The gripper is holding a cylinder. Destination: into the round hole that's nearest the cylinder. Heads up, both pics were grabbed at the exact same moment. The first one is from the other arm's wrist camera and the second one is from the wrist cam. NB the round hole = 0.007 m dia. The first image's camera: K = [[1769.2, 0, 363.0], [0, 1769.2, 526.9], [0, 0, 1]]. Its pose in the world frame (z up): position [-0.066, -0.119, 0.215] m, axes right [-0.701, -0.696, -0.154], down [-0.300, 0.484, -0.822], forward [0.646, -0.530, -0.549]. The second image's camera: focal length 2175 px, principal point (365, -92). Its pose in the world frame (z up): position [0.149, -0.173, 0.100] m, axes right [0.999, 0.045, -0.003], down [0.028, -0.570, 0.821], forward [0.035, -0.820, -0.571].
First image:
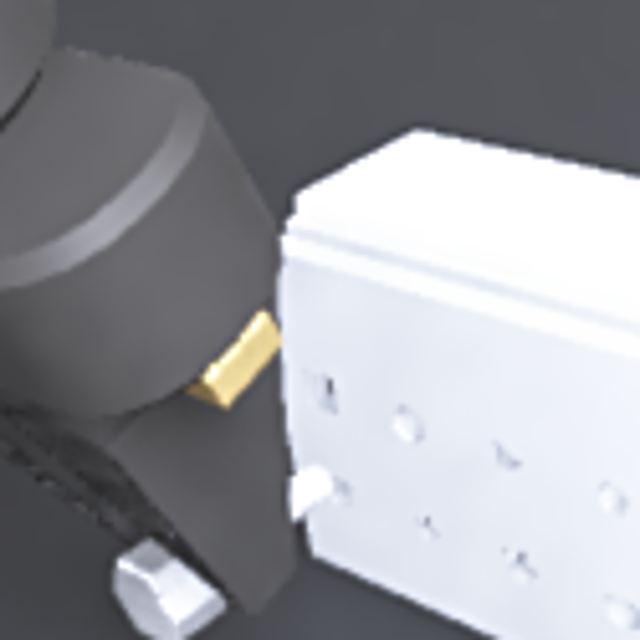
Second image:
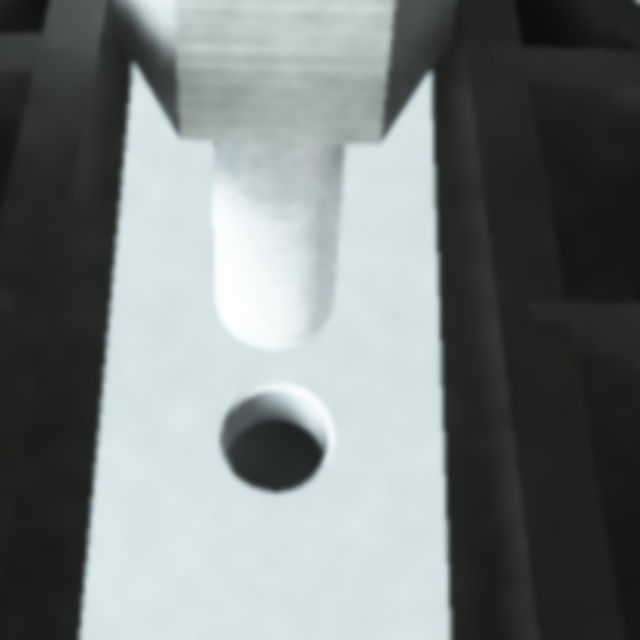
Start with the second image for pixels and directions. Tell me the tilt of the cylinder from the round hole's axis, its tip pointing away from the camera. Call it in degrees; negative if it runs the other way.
-2
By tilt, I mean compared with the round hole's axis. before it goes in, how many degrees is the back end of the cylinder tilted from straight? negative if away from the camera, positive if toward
-2°
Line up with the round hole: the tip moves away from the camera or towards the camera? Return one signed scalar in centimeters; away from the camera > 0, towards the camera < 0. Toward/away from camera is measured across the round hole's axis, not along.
0.1
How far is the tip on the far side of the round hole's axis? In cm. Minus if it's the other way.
-0.1
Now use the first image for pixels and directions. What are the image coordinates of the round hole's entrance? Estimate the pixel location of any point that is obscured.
(408, 424)
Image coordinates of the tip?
(318, 481)
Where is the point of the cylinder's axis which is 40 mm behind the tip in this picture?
(153, 598)
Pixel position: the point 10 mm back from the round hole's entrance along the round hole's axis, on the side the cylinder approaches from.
(371, 448)
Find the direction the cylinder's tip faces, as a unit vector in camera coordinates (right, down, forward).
[0.69, -0.51, 0.51]
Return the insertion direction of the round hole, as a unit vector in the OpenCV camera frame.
[0.70, -0.48, 0.53]
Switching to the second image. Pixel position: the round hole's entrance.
(276, 437)
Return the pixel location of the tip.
(275, 294)
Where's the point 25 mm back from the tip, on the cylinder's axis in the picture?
(282, 56)
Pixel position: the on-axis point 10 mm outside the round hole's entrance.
(278, 378)
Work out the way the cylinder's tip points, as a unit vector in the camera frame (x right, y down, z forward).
[-0.05, 0.60, 0.80]
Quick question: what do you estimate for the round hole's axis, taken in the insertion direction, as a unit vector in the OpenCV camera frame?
[-0.04, 0.57, 0.82]
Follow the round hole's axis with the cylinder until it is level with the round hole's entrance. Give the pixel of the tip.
(272, 448)
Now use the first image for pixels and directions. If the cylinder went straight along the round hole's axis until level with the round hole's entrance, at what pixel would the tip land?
(409, 421)
